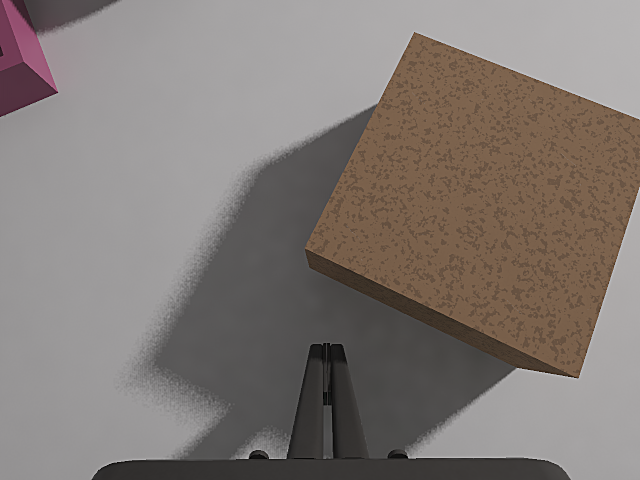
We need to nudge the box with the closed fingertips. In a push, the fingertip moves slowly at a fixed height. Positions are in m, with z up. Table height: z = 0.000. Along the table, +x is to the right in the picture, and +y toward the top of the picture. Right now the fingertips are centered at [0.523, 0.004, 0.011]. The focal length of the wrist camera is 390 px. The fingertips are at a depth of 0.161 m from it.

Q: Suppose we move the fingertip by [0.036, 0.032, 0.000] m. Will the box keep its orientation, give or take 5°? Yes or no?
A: Yes

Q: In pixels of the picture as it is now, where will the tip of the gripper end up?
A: [410, 272]
